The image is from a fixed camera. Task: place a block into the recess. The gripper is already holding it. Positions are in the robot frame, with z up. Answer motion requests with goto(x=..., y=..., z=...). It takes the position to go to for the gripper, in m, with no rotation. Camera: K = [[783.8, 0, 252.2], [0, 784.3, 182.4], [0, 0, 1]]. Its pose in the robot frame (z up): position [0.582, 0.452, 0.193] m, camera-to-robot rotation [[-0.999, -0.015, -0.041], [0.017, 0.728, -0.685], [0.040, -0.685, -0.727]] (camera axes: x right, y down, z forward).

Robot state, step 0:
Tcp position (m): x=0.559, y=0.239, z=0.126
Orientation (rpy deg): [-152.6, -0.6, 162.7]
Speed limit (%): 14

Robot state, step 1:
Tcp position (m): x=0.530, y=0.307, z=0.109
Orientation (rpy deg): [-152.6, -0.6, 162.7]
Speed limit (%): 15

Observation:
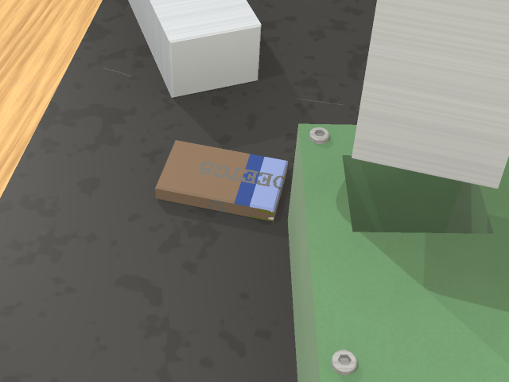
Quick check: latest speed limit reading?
15%
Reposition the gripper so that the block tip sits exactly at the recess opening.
goto(x=0.530, y=0.308, z=0.091)
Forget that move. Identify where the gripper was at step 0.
x=0.559, y=0.239, z=0.126
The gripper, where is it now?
x=0.530, y=0.307, z=0.109
